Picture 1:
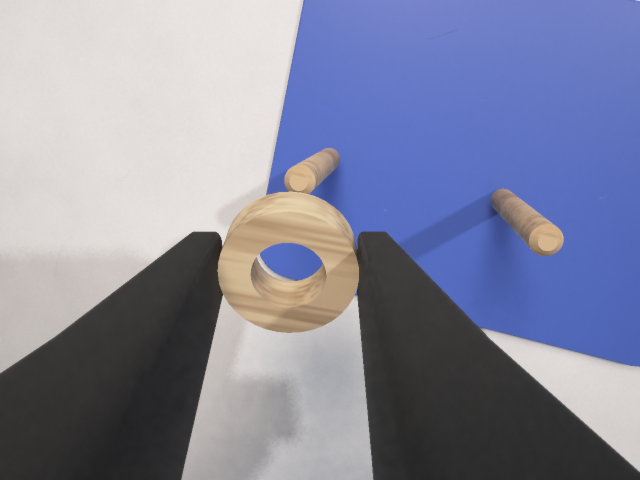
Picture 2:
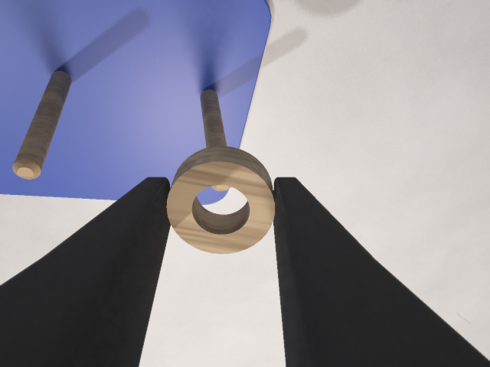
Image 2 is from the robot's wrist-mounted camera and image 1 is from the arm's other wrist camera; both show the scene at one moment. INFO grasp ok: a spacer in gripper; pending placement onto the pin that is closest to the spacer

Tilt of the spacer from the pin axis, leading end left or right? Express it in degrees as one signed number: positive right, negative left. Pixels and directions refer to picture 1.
-8
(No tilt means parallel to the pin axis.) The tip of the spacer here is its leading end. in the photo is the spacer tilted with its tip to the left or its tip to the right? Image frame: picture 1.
left
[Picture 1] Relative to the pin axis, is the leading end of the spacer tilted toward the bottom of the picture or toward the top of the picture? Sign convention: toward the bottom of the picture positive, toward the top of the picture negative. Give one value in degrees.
-14
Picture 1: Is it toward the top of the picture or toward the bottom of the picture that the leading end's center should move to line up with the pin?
Up
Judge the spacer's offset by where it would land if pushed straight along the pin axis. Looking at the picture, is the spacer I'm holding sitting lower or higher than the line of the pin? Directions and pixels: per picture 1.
lower
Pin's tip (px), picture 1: [298, 181]
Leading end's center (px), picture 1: [290, 251]
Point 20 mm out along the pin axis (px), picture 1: [279, 196]
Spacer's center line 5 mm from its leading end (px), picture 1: [289, 264]
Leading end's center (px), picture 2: [222, 191]
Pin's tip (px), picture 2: [222, 185]
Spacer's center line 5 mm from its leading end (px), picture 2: [221, 201]
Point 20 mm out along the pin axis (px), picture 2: [230, 234]
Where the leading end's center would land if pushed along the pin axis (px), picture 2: [217, 155]
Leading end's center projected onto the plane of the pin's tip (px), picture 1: [304, 234]
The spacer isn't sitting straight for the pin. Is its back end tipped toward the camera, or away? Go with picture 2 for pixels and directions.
Toward
